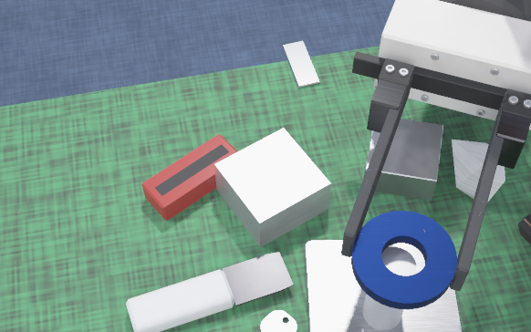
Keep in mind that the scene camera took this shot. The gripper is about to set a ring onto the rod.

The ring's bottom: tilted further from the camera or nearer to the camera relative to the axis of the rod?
further
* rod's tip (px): [394, 265]
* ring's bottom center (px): [402, 262]
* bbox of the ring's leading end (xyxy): [351, 218, 454, 309]
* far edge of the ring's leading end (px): [414, 220]
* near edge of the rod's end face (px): [389, 283]
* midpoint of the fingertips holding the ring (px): [402, 263]
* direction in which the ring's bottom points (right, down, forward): [0.07, 0.50, 0.87]
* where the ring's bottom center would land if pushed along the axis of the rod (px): [401, 265]
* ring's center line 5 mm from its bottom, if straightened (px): [403, 257]
